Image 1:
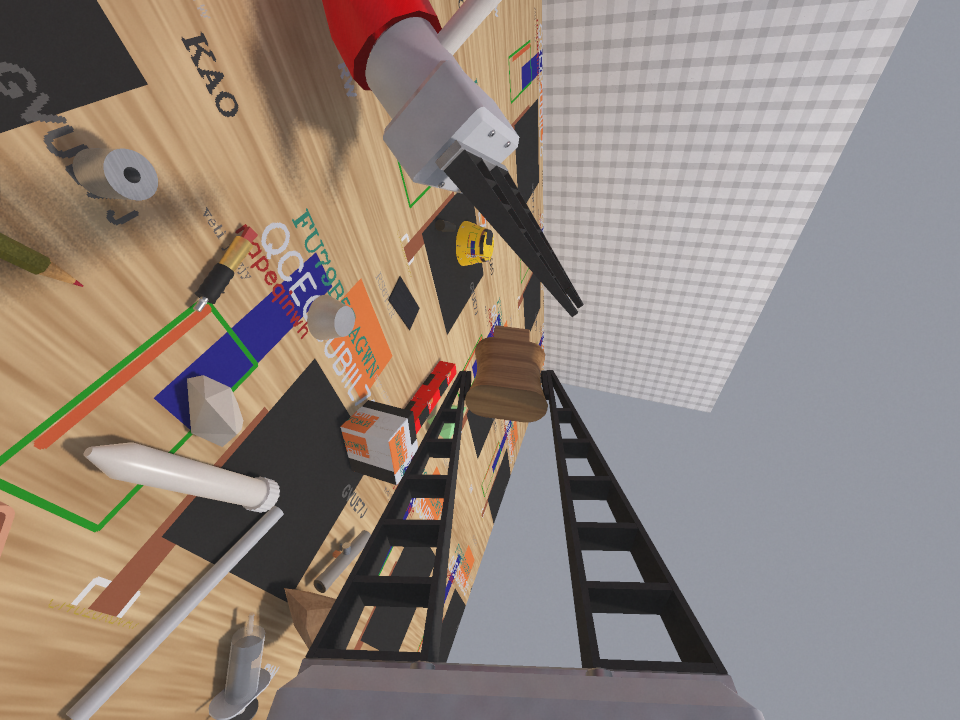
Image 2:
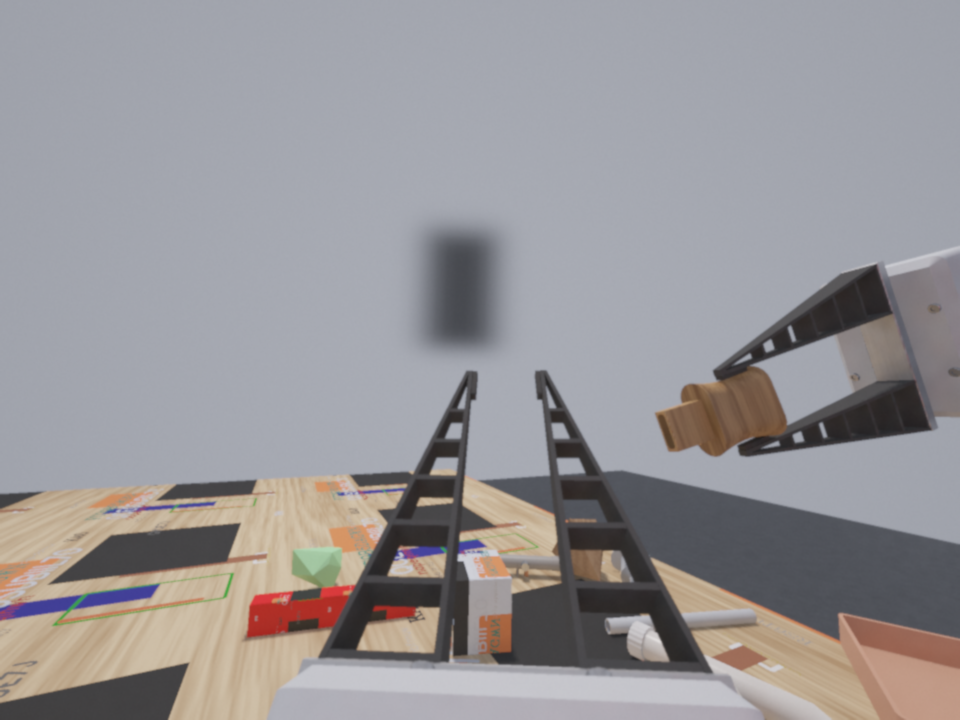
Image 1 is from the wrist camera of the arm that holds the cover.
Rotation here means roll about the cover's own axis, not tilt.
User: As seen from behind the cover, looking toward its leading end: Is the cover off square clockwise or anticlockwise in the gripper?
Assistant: clockwise

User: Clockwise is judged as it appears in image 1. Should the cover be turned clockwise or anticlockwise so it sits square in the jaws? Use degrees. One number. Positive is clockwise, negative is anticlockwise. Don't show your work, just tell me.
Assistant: -8

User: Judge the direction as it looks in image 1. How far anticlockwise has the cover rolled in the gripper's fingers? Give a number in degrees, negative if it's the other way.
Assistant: -8

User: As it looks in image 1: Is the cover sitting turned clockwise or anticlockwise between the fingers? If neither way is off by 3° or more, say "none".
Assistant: clockwise

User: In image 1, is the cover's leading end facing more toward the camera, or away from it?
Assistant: away
